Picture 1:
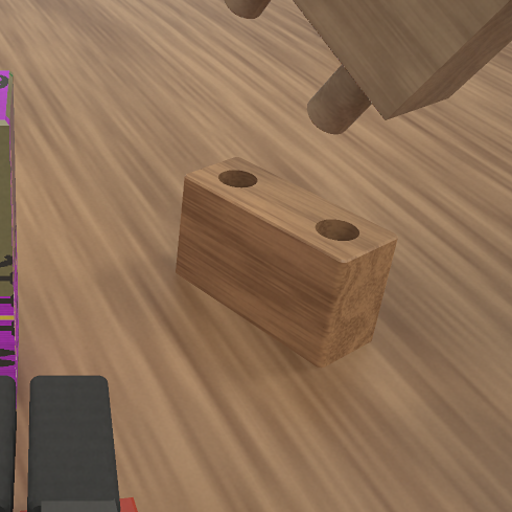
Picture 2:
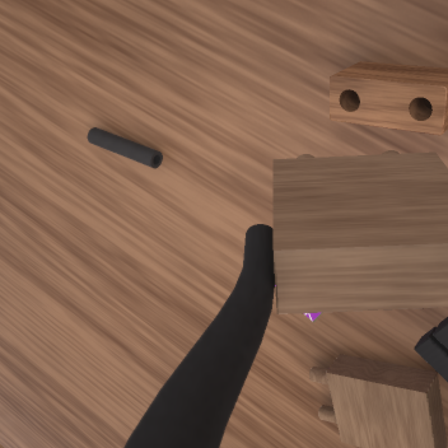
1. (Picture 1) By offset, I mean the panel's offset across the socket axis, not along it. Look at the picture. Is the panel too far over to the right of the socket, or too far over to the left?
left
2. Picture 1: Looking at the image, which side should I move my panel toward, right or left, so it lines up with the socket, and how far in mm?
Right, 4.6 mm
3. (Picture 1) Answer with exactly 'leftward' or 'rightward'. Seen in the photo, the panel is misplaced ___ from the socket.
leftward
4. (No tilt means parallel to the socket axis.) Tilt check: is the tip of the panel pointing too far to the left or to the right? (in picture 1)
left
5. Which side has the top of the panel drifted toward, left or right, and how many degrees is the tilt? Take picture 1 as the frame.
Right, 25°
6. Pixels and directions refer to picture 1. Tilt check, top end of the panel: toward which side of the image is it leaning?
Right
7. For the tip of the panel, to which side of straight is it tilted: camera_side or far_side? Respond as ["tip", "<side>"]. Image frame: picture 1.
["tip", "far_side"]
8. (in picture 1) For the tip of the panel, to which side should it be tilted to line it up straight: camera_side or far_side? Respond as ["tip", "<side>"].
["tip", "camera_side"]
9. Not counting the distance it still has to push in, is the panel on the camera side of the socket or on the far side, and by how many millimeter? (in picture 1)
On the camera side, 8.6 mm.
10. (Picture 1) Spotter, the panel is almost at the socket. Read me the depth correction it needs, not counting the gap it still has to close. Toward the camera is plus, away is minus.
-8.6 mm
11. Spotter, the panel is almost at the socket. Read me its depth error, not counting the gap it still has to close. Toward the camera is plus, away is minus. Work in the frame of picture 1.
+8.6 mm
